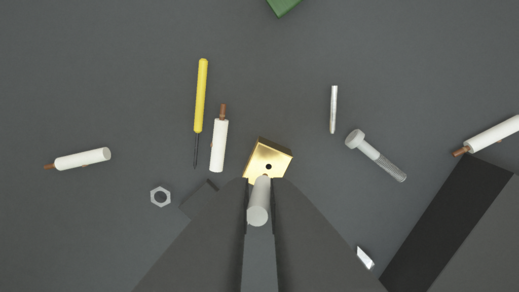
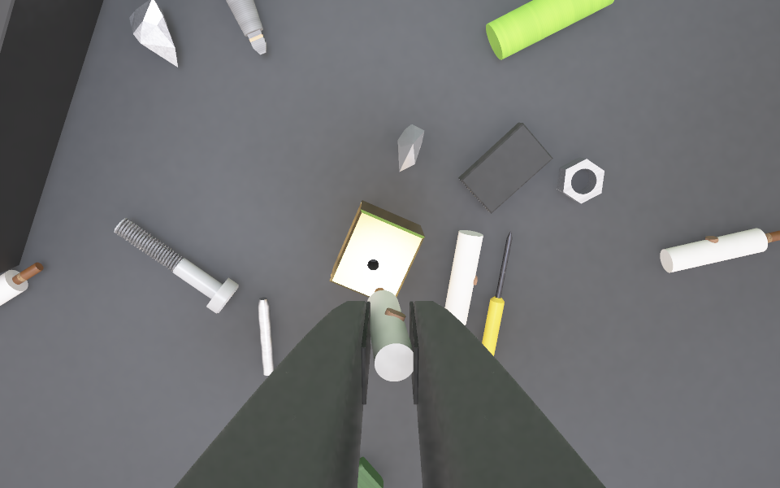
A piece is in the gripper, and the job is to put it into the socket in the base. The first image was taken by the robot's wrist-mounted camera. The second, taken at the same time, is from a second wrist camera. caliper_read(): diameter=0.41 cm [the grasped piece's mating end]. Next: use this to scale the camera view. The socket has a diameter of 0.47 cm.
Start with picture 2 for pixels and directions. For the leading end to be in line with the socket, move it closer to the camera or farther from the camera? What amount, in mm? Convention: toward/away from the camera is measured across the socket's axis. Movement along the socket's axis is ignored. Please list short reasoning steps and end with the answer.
Picture 2: leading end at (379, 292), socket at (373, 264)
Picture 1: leading end at (265, 176), socket at (268, 166)
Let g be the gap along the axis, d the offset away from picture 2's camera, and s the offset to the right in picture 2
s ≈ 2.5 mm
In picture 2 it looks 9.7 mm out along the axis: 0.28 g + 0.96 d - 0.02 s = 9.7
In picture 1 it looks 6.0 mm out along the axis: 0.32 g - 0.95 d - 0.03 s = 6.0
Solving: g = 26.3 mm, d = 2.5 mm
Final answer: 2.5 mm closer
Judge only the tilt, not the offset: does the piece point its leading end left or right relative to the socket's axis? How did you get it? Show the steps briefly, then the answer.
Leading end at (379, 292)
50 mm back along its center line: (394, 357)
If it were straight, that would be at (381, 358)
The difference has a component of 13.0 px right
At about 3.88 px/mm, that's 13.0 / 3.88 = 3.4 mm
Its back end leans asin(3.4 / 50) = 4° that way, so its leading end points left
Final answer: Left
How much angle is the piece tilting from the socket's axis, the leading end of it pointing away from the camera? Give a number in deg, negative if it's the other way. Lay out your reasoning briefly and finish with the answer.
If it were straight, the piece would be seen about 20° from end-on
It's seen about 20° from end-on
Its back end leans 20 - 20 = 0°
Final answer: 0
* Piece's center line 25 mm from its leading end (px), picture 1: (261, 191)
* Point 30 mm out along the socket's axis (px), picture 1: (268, 181)
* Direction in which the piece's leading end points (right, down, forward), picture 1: [0.09, -0.25, 0.96]
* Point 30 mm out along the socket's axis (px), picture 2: (372, 289)
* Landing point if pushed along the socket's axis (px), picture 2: (379, 270)
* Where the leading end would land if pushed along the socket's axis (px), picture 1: (265, 163)
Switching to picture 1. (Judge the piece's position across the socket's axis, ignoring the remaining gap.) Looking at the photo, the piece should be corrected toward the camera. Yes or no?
No
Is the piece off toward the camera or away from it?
toward
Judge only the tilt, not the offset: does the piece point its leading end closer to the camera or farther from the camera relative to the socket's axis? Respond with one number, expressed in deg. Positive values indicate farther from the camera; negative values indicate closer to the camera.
0
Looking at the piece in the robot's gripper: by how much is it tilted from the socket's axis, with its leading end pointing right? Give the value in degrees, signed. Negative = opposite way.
4
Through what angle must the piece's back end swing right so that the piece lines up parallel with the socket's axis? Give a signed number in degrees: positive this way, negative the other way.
4
